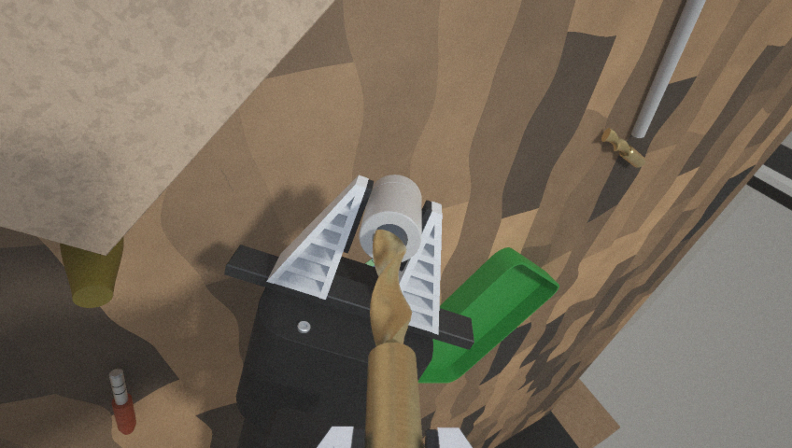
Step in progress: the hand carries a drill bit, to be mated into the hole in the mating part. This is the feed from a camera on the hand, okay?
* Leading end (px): x=389, y=239
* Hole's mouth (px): x=390, y=239
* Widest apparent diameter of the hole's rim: 36 px
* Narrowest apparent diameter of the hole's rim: 30 px
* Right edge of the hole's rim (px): x=407, y=241
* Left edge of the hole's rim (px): x=372, y=236
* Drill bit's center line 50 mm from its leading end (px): x=392, y=373
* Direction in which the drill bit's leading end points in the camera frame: [-0.03, -0.54, 0.84]
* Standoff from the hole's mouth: 2.1 mm
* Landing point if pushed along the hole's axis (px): x=389, y=235

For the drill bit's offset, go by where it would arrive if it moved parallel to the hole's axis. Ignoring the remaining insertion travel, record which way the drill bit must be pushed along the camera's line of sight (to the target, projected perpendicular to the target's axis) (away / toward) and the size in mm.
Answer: Away, 1.4 mm

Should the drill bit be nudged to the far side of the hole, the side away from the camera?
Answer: Yes

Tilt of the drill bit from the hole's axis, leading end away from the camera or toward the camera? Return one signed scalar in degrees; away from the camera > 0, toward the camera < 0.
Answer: -1

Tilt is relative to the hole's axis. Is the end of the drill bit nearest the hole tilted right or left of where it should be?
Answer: left

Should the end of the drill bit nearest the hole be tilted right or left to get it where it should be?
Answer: right
